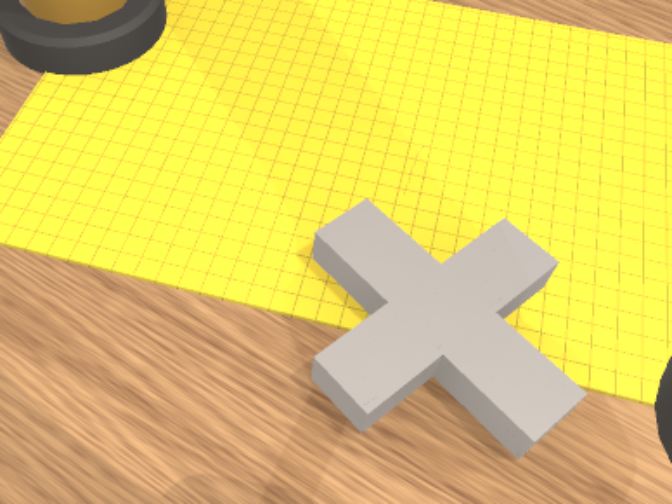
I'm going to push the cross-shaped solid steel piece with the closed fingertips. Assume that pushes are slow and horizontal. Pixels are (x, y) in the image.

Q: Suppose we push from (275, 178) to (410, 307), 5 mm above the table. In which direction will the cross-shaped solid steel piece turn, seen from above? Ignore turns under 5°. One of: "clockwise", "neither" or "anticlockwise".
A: neither
